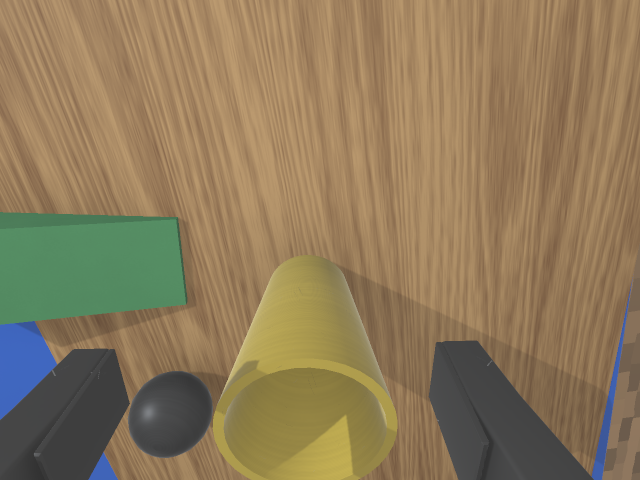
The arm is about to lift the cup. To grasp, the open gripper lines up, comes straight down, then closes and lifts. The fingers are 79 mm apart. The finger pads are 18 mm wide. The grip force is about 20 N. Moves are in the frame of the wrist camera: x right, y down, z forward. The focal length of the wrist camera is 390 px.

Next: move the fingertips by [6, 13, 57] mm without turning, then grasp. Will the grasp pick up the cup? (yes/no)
yes
